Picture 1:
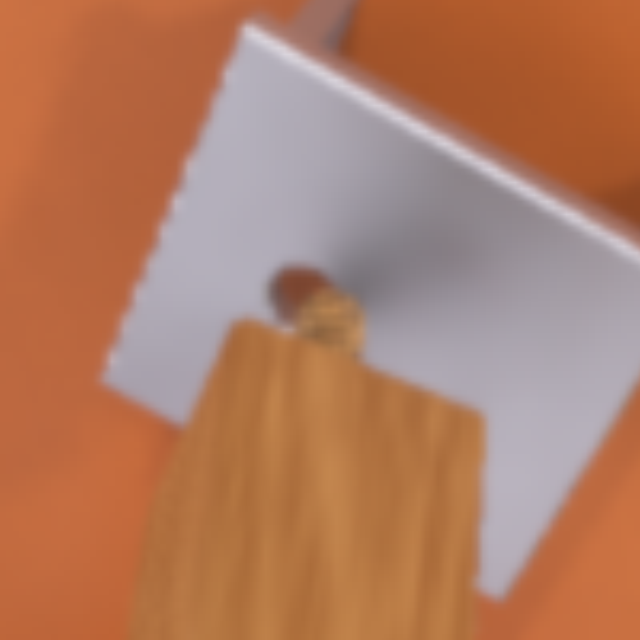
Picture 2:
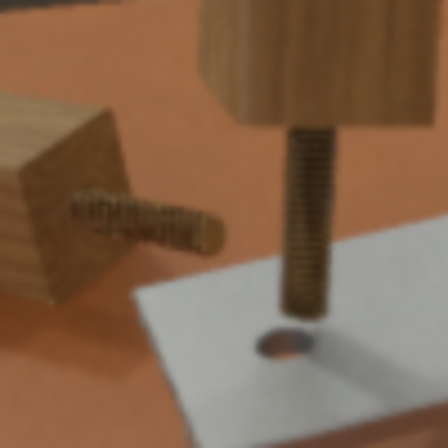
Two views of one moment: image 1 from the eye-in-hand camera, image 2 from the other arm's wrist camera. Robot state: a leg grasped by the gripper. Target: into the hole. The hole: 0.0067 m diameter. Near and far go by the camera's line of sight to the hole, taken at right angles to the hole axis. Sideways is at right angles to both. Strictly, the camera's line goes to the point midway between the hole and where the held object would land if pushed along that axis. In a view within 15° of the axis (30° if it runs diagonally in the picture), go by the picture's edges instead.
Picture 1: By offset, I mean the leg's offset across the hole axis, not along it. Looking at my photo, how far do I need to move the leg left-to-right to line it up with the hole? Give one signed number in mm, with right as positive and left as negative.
-2.8 mm
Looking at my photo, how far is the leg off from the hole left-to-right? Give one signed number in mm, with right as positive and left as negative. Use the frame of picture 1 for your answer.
+2.8 mm
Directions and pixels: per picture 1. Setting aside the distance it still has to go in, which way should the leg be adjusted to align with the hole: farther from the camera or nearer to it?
Farther
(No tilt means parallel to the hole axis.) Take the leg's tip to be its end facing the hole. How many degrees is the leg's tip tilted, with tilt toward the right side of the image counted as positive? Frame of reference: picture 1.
-12°
